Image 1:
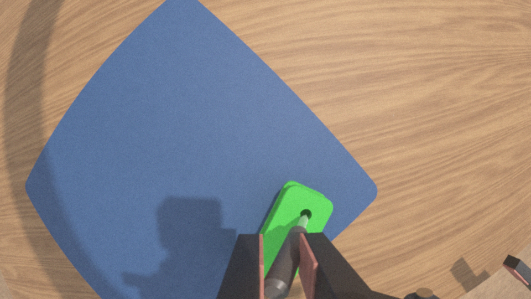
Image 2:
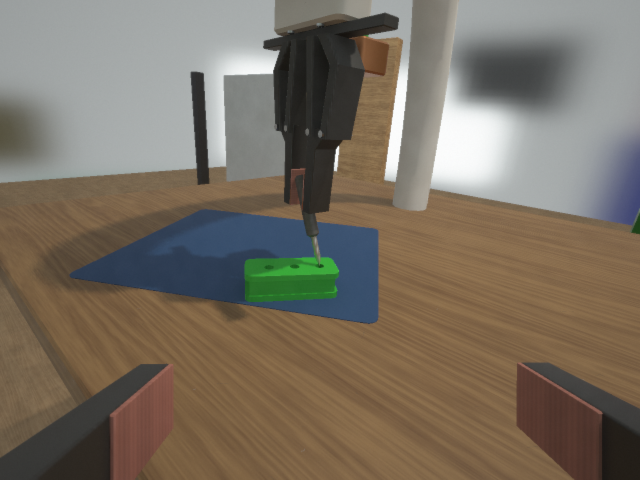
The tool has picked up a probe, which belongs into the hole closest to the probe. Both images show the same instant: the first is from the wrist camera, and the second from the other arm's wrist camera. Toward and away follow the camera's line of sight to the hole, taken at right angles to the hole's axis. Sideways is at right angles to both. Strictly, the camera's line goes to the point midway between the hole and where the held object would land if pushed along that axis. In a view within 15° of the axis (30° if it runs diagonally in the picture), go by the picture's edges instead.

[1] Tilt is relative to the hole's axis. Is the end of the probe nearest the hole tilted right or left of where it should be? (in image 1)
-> right
